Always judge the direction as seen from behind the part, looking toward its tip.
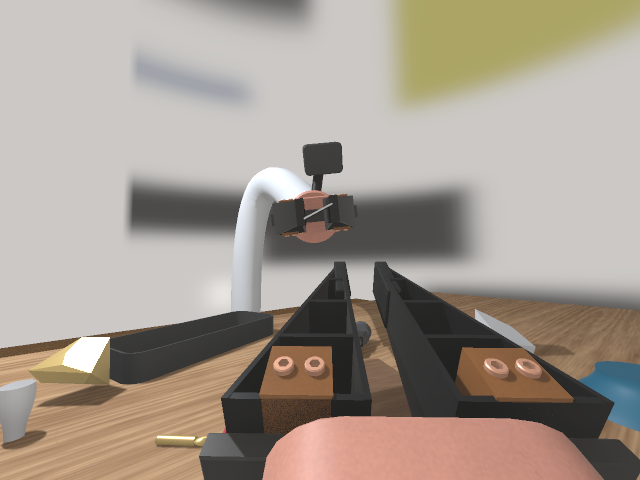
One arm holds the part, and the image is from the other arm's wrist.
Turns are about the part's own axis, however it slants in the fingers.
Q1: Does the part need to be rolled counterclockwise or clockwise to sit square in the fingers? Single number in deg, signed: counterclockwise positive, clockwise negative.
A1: 22

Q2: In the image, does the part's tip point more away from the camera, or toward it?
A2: toward
